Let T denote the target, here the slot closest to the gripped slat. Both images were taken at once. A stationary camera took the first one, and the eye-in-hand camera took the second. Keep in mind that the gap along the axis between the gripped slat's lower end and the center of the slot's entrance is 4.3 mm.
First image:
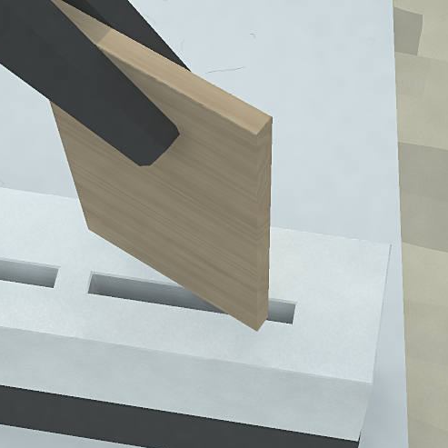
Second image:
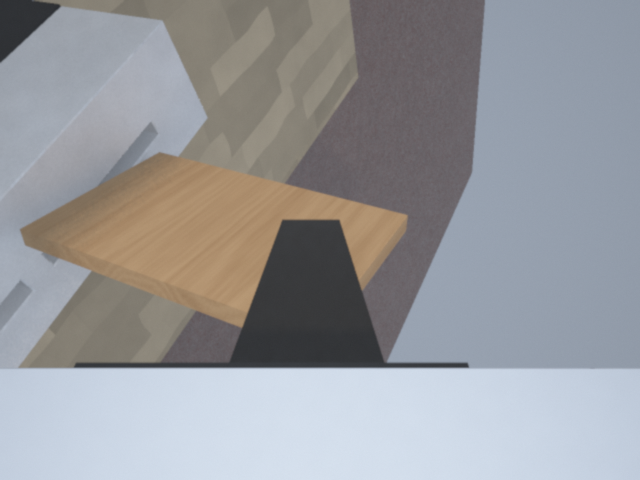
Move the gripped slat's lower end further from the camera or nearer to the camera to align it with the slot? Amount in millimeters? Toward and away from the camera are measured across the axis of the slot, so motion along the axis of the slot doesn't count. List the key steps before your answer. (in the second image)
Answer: The second image: leading end at (99, 193), slot at (106, 189)
The first image: leading end at (176, 272), slot at (191, 297)
Let g be the gap along the axis, d the offset away from the second image's camera, and s the offset downward in the second image
s ≈ 2.0 mm
In the second image it looks -1.6 mm out along the axis: 0.72 g + 0.69 d = -1.6
In the first image it looks 7.5 mm out along the axis: 0.44 g - 0.88 d - 0.14 s = 7.5
Solving: g = 4.2 mm, d = -6.7 mm
Final answer: Further, 6.7 mm
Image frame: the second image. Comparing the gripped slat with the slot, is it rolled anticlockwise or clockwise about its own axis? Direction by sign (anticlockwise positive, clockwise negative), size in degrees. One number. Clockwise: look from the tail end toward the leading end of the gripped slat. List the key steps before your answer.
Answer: Across its leading end, its midline runs from (97, 185) to (101, 200)
Matched to the slot, that would run from (95, 187) to (103, 198)
So it's rolled about 24° clockwise
Final answer: -24
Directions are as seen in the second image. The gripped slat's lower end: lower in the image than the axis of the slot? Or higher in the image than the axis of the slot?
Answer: Lower
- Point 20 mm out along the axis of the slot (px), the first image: (186, 264)
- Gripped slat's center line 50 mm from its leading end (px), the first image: (161, 174)
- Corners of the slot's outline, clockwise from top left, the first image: (92, 272), (295, 303), (292, 323), (87, 292)
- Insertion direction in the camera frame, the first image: [0.00, 0.40, 0.92]
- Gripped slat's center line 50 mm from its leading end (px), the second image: (231, 233)
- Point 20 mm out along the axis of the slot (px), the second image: (153, 203)
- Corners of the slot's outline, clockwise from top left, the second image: (152, 121), (159, 134), (54, 264), (43, 253)
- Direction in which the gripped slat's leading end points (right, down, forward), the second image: [-0.89, -0.26, 0.38]
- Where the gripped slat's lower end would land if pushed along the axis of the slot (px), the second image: (89, 190)
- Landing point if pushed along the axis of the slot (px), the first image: (177, 279)
